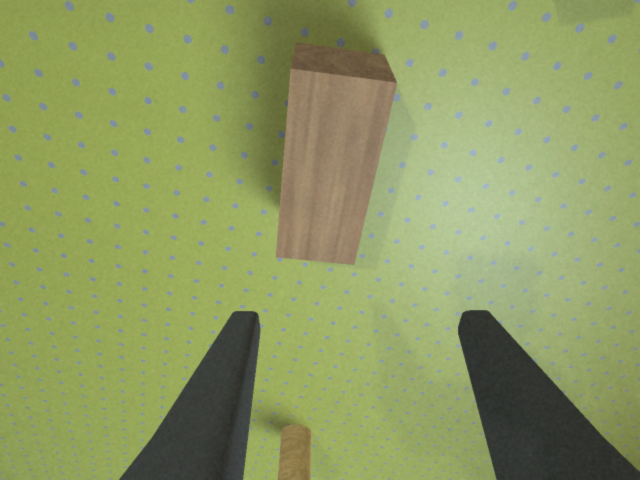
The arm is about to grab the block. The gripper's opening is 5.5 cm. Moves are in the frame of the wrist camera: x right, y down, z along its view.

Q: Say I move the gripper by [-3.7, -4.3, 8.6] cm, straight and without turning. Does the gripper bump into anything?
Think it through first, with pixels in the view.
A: Path of the gripper's tip: [359, 321] to [264, 197]
Height above the table: 12.9 cm to 3.5 cm
After 9.7 cm, a finger hits the block at [326, 196].
Answer: Yes.

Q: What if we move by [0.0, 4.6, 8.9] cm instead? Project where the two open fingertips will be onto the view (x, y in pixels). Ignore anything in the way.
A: [286, 378] and [398, 378]

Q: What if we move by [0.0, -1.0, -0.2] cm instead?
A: [258, 284] and [461, 284]
